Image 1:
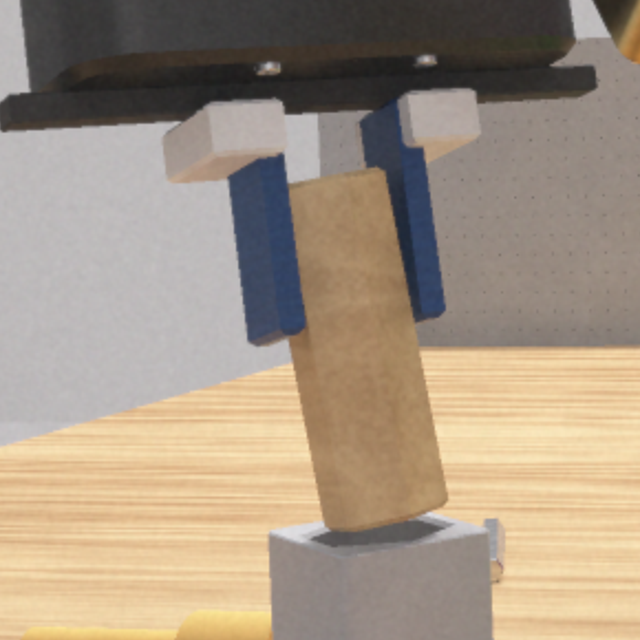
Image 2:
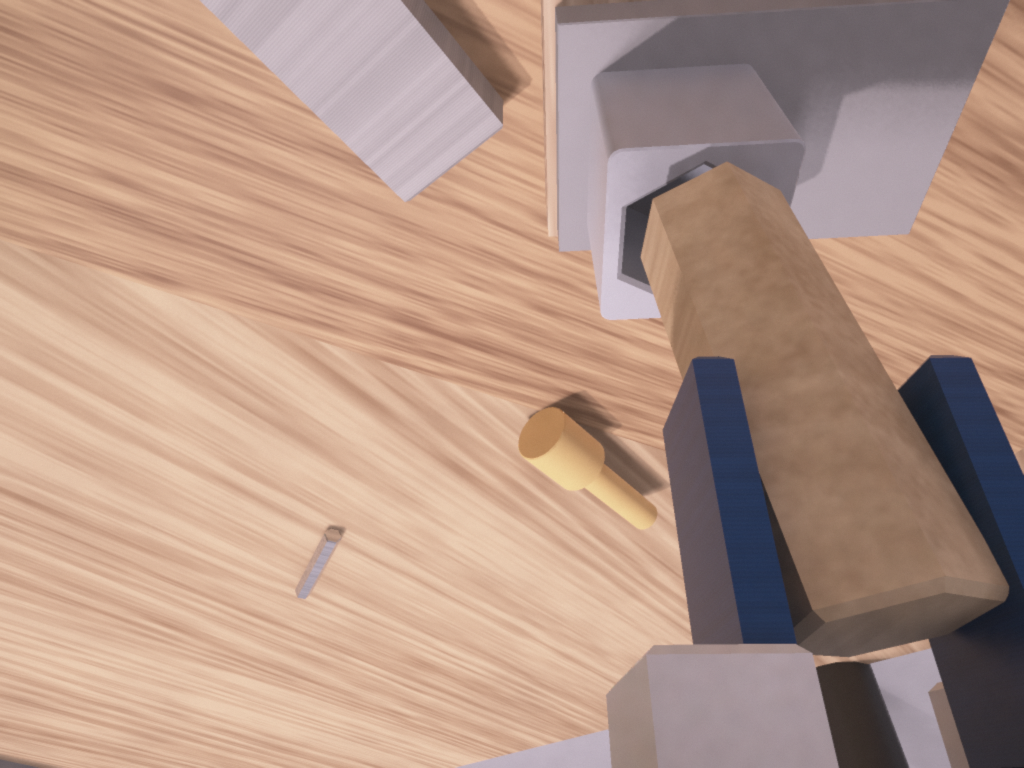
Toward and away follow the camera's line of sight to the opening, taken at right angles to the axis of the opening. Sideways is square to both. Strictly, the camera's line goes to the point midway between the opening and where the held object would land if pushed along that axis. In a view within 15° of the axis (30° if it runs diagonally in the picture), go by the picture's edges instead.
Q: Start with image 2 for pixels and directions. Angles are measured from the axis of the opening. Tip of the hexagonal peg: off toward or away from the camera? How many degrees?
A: Toward, 9.1°
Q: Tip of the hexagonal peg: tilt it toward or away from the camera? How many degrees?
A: Away, 9.1°
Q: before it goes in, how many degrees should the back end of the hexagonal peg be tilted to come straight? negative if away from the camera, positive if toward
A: +9.1°
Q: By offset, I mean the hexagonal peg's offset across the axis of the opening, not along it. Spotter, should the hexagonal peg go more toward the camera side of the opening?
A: No
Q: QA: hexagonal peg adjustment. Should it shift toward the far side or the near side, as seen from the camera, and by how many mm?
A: Far side, 5.6 mm
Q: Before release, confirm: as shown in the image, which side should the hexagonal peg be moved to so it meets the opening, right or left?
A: Left
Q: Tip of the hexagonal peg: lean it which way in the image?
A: Right
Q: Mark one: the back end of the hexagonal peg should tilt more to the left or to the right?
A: left
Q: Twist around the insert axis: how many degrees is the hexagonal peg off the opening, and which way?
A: 3.2°, clockwise
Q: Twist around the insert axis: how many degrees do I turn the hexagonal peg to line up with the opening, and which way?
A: 3.2°, counterclockwise
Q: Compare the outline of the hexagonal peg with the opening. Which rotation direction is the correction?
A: Counterclockwise
